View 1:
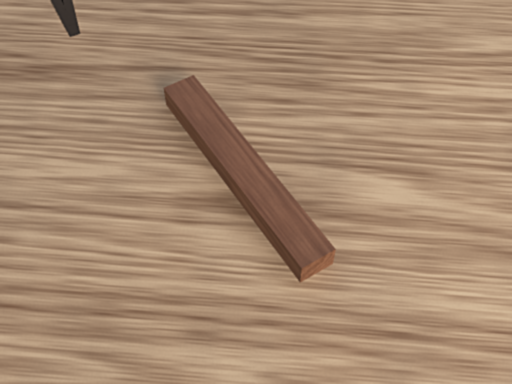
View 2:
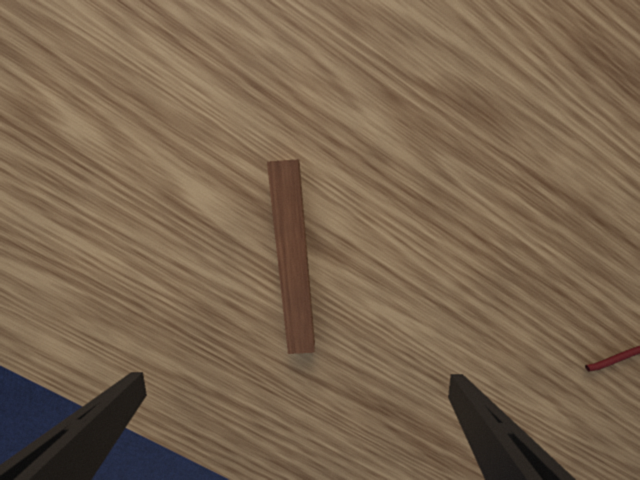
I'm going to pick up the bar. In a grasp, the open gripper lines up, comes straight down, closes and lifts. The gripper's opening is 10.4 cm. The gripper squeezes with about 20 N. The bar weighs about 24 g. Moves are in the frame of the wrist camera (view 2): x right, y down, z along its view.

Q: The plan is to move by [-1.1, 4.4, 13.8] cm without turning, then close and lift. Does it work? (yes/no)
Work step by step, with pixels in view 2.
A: Open fingertips: [230, 357] and [362, 358]
Their height above the table: 0.5 cm
Way in: clear.
Between the pads: nothing. They close 0.5 cm to the side of it.
Answer: no
